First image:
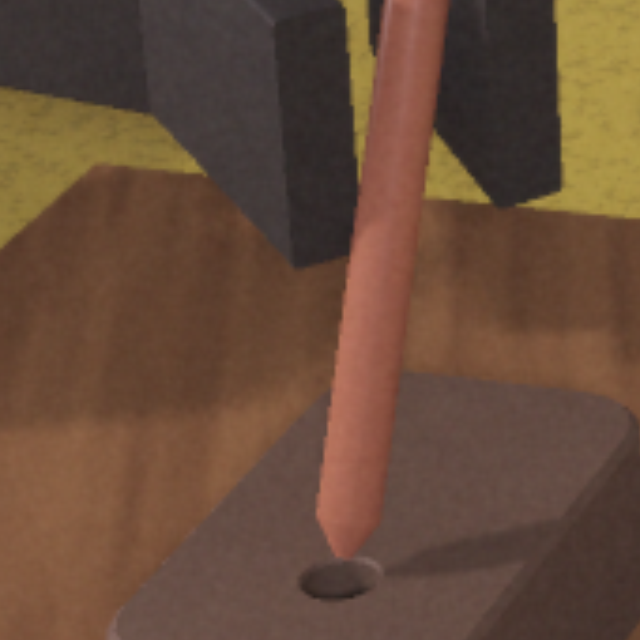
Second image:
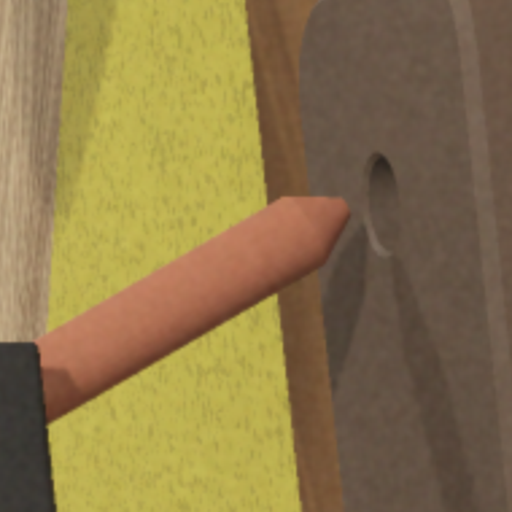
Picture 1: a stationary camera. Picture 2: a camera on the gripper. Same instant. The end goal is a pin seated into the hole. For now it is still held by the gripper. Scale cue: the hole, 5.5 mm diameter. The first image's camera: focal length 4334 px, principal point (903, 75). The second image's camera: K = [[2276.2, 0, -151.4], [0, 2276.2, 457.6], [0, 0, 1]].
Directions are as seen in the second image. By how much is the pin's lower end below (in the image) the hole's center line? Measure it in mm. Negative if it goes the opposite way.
-0.1
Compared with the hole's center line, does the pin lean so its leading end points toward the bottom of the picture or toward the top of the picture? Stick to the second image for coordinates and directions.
Up
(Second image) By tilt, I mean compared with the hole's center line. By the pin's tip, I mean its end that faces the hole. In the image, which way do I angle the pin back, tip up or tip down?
Tip down
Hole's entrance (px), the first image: (341, 577)
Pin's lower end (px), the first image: (343, 556)
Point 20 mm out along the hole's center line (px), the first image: (307, 331)
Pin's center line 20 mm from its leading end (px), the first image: (380, 280)
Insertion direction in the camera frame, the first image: [0.06, 0.91, 0.42]
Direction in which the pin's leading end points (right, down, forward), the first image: [-0.14, 0.99, 0.07]
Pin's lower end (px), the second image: (345, 207)
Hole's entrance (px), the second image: (380, 204)
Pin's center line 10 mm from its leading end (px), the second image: (195, 293)
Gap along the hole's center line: 1.9 mm
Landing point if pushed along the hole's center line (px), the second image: (377, 203)
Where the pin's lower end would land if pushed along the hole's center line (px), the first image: (346, 579)
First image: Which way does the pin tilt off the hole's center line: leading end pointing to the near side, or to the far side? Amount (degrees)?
Near side, 18.4°
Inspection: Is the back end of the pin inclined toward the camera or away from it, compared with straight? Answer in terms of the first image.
The back end is inclined 18.4° away from the camera.
